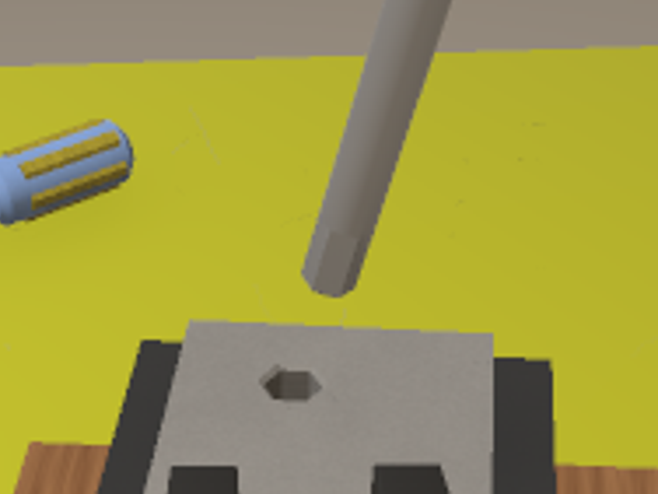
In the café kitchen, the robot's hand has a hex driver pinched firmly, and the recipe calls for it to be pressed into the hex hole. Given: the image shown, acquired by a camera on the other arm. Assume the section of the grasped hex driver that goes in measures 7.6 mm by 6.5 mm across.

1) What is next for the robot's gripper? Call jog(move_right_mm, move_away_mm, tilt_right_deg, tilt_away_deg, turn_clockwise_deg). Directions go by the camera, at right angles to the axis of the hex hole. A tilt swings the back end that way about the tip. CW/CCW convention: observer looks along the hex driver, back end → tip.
jog(-4.6, 1.0, -14, 1, -1)
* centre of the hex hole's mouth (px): x=292, y=381
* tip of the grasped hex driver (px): x=327, y=283
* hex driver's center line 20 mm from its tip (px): x=369, y=152
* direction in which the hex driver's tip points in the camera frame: [-0.20, 0.68, 0.71]
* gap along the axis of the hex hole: 17.0 mm
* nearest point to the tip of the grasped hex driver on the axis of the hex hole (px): x=292, y=279
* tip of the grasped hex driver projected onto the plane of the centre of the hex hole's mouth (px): x=325, y=386
